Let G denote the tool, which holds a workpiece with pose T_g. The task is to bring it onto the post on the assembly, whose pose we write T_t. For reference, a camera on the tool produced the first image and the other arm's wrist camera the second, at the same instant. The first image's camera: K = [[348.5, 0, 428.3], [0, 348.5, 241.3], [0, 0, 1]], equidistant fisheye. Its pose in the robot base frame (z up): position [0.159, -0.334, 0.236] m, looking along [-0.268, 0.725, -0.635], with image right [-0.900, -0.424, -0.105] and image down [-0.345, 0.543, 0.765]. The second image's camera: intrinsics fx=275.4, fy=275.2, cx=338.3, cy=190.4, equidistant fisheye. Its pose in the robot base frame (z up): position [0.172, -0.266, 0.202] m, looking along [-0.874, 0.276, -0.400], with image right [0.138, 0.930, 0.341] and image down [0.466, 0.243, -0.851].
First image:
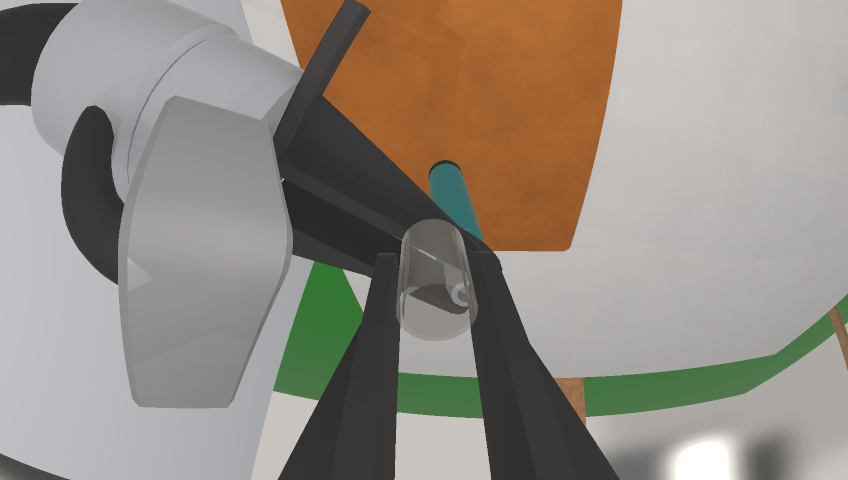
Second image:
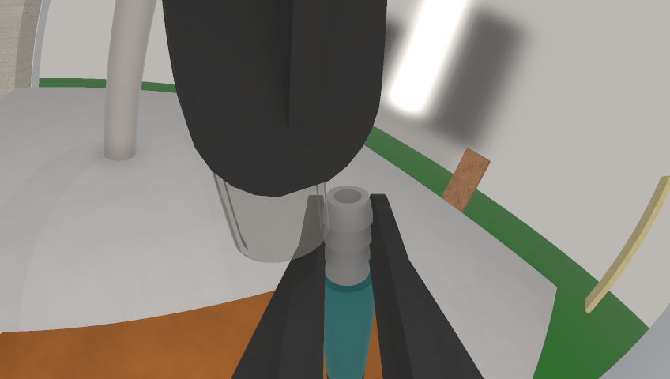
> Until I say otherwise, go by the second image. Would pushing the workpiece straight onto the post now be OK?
No. Shift the workpiece 15.1 mm right and 22.5 mm to the far side. Then slide it straight on.
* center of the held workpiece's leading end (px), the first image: (432, 246)
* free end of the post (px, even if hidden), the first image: (467, 294)
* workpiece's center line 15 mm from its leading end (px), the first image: (434, 275)
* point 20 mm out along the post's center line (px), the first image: (475, 335)
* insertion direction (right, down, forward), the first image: [-0.02, -0.51, 0.86]
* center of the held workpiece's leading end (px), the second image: (280, 228)
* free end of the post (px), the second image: (347, 195)
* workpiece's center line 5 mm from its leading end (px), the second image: (276, 206)
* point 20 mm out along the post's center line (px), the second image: (347, 123)
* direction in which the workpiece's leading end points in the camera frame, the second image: [0.04, 0.85, 0.52]
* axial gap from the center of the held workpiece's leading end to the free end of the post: 7.5 mm
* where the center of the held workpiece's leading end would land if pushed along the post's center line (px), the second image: (285, 257)
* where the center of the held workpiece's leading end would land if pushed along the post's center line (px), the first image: (431, 234)
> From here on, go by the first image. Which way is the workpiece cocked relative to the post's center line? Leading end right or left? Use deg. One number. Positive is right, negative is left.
0
